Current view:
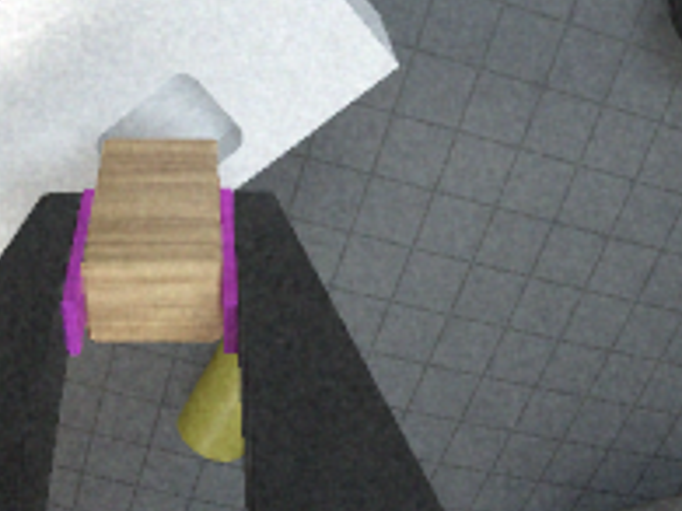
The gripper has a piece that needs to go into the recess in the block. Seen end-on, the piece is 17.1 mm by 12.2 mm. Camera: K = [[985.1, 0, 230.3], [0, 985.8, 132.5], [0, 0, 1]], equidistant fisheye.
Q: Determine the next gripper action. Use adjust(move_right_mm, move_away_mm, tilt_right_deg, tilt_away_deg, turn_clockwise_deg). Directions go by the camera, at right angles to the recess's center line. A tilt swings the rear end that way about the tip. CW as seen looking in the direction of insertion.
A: adjust(0.0, -0.4, -5, -3, -40)
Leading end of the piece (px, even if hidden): (161, 172)
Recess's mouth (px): (169, 142)
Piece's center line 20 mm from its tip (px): (156, 246)
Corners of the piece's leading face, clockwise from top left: (106, 140), (214, 139), (215, 204), (111, 205)
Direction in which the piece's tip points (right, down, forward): [-0.03, -0.45, 0.89]
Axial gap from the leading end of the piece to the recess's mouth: 11.0 mm
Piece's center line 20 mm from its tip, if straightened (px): (146, 236)
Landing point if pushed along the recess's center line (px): (168, 144)
